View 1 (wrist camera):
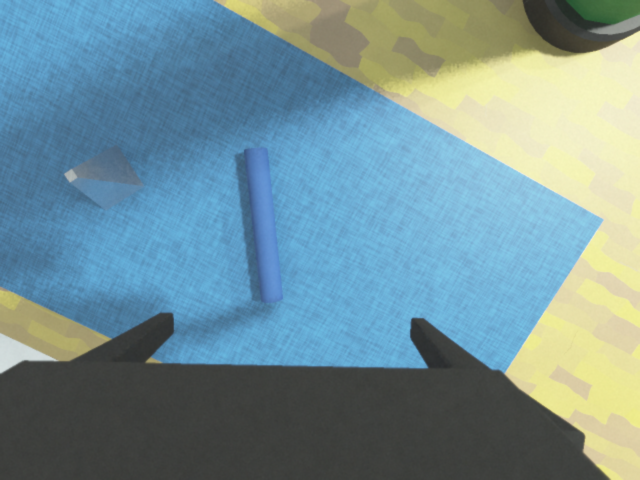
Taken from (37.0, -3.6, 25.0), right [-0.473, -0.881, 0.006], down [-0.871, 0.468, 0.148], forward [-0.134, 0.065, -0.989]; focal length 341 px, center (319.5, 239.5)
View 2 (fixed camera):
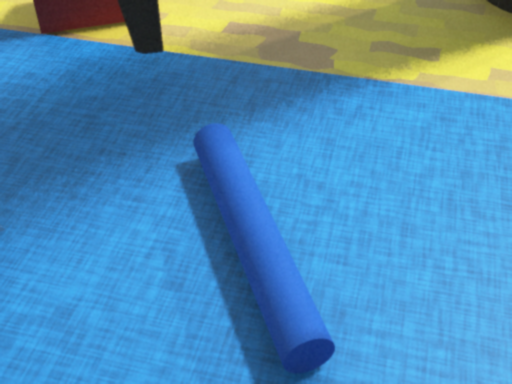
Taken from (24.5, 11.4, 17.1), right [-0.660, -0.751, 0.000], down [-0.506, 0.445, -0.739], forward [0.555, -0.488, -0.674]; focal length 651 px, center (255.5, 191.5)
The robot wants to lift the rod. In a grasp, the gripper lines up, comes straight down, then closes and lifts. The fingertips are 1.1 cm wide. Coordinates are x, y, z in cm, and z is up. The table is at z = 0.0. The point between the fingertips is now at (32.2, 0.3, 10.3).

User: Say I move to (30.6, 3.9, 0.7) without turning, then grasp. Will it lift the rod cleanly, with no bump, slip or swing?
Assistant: No.

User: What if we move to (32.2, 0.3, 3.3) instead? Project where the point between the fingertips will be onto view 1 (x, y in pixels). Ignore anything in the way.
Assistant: (300, 282)

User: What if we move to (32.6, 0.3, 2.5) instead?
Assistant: (298, 274)
